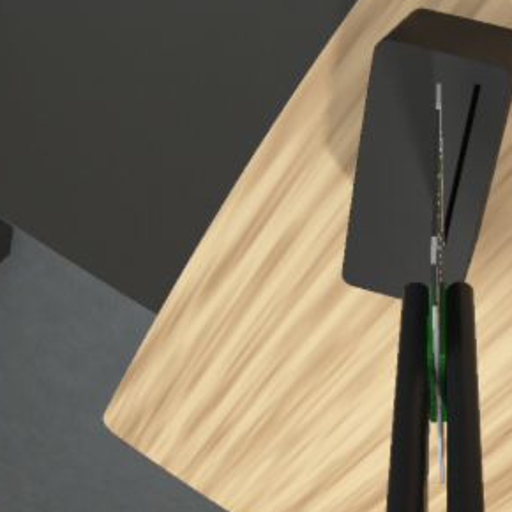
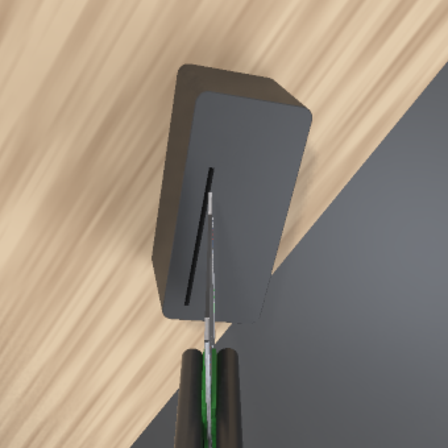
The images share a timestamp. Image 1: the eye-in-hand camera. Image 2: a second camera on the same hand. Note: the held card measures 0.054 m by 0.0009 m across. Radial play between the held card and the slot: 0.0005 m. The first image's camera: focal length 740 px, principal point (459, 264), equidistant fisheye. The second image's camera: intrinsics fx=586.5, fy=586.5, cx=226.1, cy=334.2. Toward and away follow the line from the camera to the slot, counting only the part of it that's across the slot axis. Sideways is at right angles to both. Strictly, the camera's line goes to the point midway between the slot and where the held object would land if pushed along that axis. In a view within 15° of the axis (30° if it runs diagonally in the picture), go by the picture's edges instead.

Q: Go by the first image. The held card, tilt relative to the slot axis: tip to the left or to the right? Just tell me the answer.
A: left
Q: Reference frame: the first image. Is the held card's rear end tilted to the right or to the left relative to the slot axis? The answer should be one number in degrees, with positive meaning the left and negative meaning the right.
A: -10.5
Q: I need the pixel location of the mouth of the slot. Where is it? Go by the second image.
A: (198, 241)
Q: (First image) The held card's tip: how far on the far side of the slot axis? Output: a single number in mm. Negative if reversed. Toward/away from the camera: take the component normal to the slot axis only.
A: -2.6
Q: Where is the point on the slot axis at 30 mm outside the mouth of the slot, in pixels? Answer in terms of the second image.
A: (213, 282)
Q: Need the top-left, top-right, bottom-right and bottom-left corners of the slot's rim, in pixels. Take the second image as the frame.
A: (208, 168), (214, 169), (189, 304), (184, 304)
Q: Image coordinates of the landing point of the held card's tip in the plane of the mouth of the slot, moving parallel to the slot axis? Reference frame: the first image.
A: (449, 157)
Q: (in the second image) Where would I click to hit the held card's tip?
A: (212, 266)
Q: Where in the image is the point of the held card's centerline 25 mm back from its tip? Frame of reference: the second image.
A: (211, 302)
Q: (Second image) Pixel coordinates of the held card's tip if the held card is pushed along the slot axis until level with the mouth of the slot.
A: (206, 250)
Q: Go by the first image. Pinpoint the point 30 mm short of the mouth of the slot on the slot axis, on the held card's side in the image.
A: (439, 217)
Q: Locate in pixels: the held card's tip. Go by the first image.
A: (441, 175)
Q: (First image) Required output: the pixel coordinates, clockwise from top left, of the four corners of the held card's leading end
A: (437, 88), (440, 88), (444, 252), (441, 252)
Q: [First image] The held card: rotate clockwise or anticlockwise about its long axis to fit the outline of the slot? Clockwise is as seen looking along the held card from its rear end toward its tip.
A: clockwise
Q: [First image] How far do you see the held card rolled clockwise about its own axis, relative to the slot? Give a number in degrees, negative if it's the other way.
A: -11.6
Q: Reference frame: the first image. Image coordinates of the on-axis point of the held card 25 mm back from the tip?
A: (440, 220)
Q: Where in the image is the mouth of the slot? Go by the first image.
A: (458, 170)
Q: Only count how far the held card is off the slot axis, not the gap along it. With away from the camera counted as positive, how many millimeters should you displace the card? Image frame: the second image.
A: -4.6 mm
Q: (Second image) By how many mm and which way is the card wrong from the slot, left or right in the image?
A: 1.6 mm right
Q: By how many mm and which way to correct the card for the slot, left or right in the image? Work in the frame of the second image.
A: 1.6 mm left
